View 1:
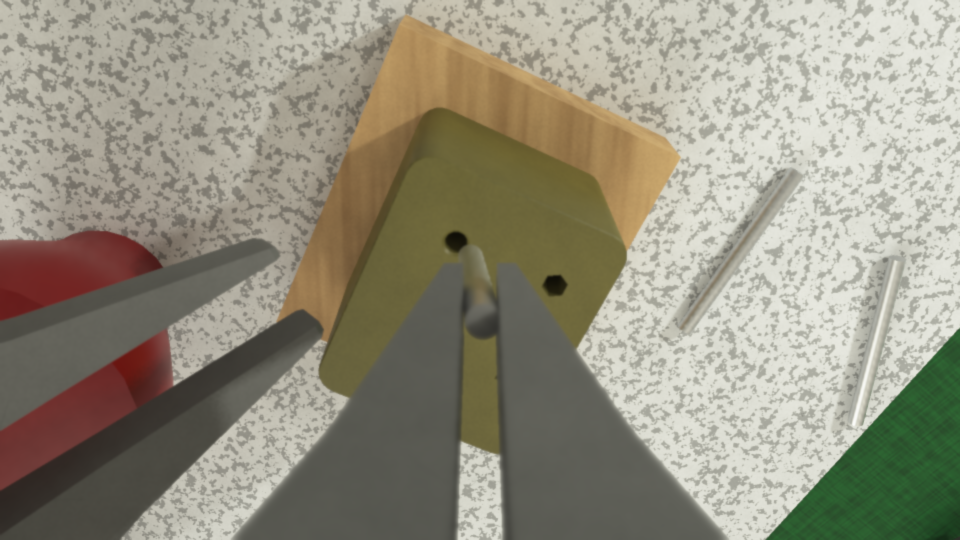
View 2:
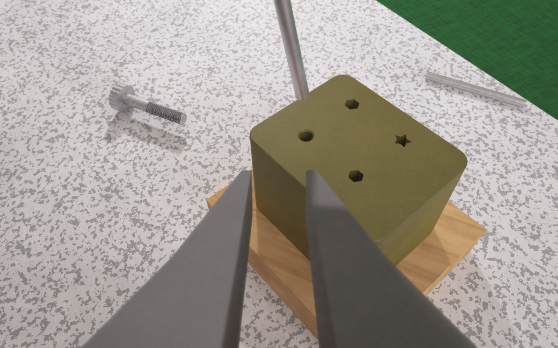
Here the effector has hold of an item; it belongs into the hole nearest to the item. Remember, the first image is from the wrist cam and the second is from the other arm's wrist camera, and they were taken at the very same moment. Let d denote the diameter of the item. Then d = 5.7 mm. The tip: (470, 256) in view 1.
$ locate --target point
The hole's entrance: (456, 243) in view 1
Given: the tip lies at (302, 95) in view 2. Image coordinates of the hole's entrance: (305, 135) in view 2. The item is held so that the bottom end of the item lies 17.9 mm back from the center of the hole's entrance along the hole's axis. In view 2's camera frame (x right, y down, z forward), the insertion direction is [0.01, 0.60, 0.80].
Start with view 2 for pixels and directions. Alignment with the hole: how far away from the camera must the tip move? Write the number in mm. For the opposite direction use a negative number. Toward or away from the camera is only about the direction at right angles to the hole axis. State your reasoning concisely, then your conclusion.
View 2: tip at (302, 95), hole at (305, 135)
View 1: tip at (470, 256), hole at (456, 243)
Let g be the gap along the axis, d the offset away from view 2's camera, and s the offset to the right in view 2
s ≈ -2.1 mm
In view 2 it looks 15.7 mm out along the axis: 0.67 g + 0.74 d + 0.01 s = 15.7
In view 1 it looks 3.6 mm across the axis (right is positive): 0.91 d + 0.41 s = 3.6
Solving: g = 18.0 mm, d = 4.9 mm
Answer: -4.9
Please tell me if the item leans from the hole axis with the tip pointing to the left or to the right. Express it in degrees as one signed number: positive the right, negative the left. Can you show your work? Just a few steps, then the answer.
Tip at (302, 95)
30 mm back along its center line: (287, 26)
If it were straight, that would be at (305, 31)
The difference has a component of 18.4 px to the left
At about 2.87 px/mm, that's 18.4 / 2.87 = 6.4 mm
Its back end leans asin(6.4 / 30) = 12° that way, so its tip points to the right
Answer: +12
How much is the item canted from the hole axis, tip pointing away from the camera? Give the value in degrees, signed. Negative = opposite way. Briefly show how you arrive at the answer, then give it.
If it were straight, the item would be seen about 47° from end-on
It's seen about 55° from end-on
Its back end leans 55 - 47 = 8° further from the camera, so its tip points nearer to the camera
Answer: -8
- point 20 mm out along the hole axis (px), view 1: (453, 274)
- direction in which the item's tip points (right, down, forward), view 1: [-0.04, -0.16, 0.99]
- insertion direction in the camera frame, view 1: [0.00, -0.40, 0.92]
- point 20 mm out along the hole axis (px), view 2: (307, 100)
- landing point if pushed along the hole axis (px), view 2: (301, 126)
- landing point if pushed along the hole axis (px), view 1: (471, 229)
